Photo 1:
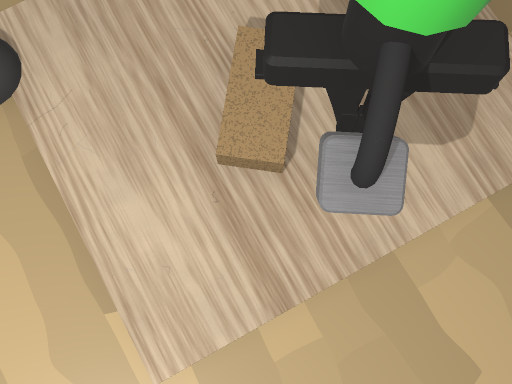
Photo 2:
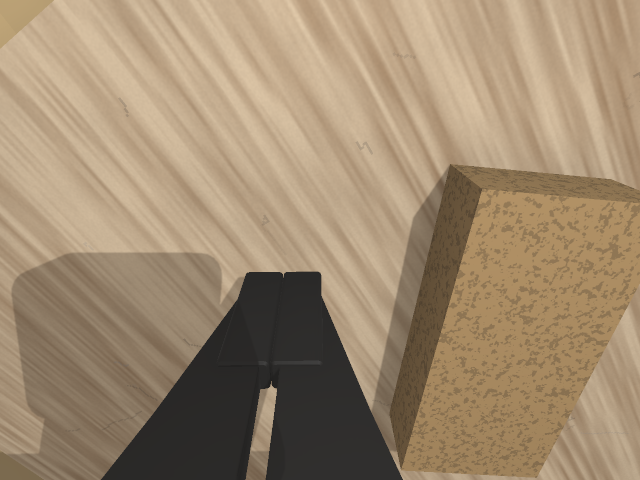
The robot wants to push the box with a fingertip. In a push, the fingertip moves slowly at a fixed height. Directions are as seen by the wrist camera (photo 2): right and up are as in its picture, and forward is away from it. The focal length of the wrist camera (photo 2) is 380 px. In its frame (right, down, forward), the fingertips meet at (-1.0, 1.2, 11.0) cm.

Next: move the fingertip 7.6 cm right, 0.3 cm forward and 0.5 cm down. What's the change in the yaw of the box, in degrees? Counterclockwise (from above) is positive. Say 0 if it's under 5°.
-40

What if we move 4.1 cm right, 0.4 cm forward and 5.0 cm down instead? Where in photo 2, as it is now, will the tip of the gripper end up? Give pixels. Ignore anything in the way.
(423, 446)

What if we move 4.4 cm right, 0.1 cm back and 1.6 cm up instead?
(437, 228)

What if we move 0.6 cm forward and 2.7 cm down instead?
(285, 368)

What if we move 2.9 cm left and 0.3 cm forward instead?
(187, 281)
